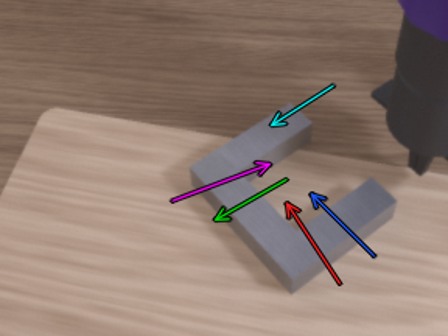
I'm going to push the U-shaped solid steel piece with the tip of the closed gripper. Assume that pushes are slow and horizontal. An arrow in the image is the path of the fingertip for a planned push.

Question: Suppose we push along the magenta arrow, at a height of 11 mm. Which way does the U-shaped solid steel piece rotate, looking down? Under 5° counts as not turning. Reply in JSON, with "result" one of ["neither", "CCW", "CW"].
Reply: {"result": "CW"}
